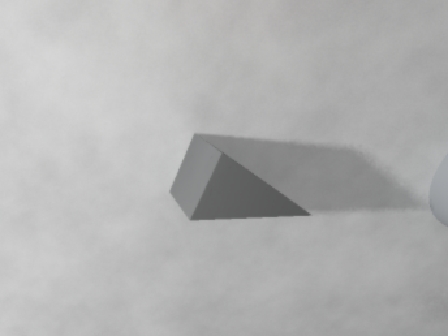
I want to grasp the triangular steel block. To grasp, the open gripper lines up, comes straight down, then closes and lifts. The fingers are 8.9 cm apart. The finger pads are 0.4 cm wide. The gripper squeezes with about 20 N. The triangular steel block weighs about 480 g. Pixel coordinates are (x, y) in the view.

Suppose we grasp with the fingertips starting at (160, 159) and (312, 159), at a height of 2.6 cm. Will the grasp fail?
Yes.
